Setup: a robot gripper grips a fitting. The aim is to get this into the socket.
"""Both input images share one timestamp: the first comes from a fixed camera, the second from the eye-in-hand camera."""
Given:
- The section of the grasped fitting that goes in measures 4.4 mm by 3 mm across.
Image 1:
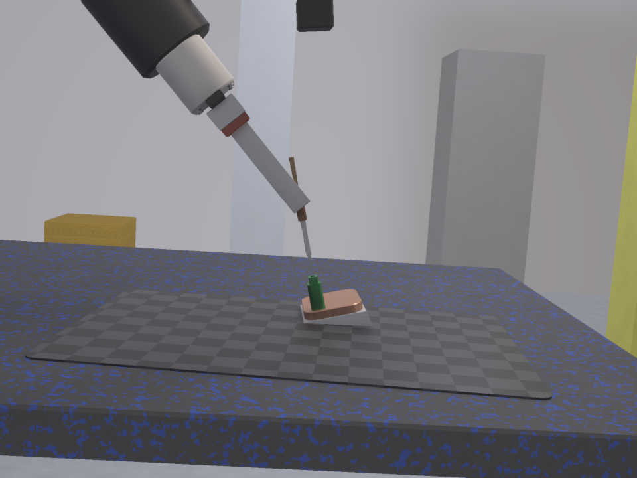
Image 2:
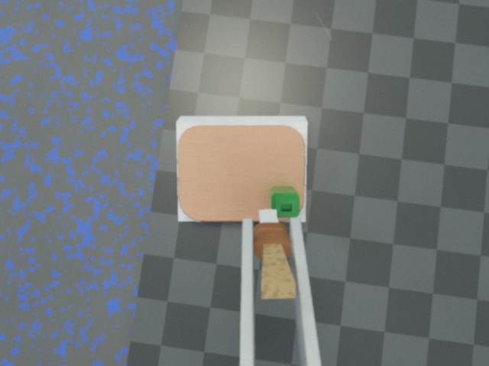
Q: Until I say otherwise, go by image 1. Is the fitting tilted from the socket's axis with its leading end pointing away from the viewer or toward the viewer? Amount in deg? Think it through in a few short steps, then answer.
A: If it were straight, the fitting would be seen about 81° from end-on
It's seen about 80° from end-on
Its back end leans 81 - 80 = 1° toward the viewer, so its leading end points away from the viewer
Answer: away, 1 degree
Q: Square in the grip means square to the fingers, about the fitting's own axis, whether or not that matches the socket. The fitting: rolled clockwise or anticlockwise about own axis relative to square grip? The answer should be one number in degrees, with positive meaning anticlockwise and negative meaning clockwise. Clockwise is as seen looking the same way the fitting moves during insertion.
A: 0
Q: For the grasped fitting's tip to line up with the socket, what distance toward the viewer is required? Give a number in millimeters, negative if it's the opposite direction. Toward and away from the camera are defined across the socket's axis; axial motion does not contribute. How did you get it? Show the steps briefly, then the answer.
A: Leading end at (309, 260), socket at (312, 276)
Gap along the axis ≈ 11.9 mm
Pushed straight in, it lands at (312, 274)
Its miss has a component of 1.9 px away from the viewer
Scale that way ≈ 0.23 px/mm
Offset = 1.9 / 0.23 = 8.3 mm
Answer: +8.3
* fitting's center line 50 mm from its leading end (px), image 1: (298, 199)
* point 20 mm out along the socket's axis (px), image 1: (308, 251)
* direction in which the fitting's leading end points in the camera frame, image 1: [0.17, 0.97, 0.14]
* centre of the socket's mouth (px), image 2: (286, 207)
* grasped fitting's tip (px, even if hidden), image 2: (267, 212)
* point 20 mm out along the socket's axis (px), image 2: (289, 217)
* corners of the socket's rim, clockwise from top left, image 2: (280, 204), (291, 204), (291, 211), (280, 211)
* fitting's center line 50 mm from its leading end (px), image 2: (272, 246)
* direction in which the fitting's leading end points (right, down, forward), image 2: [0.02, -0.14, 0.99]
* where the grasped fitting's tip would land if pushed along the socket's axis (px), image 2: (266, 206)
